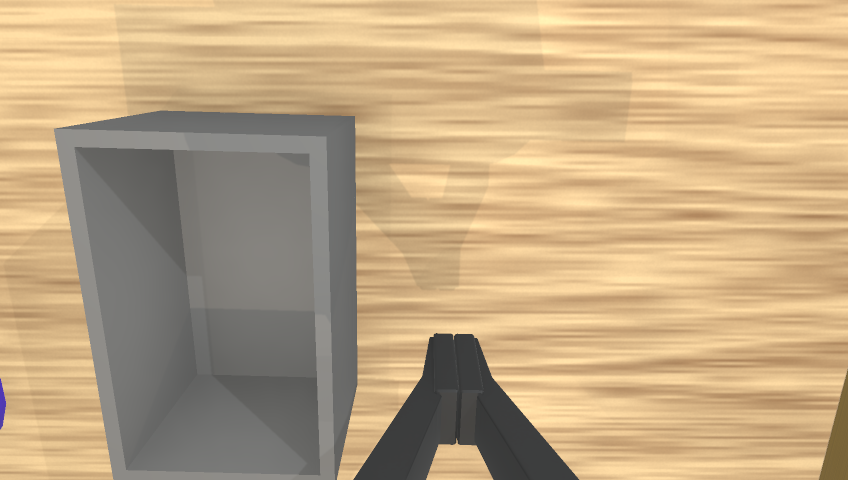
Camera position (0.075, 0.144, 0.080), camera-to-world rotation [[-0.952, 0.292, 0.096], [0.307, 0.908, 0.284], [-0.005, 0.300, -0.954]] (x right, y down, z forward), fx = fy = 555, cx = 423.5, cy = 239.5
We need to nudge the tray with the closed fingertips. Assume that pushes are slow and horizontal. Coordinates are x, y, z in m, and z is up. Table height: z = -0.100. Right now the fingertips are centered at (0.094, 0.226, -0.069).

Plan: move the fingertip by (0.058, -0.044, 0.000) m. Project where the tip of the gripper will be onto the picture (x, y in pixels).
(216, 283)

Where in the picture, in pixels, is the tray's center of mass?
(247, 281)

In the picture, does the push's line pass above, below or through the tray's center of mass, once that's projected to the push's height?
Through it

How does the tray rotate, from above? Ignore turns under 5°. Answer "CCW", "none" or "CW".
none
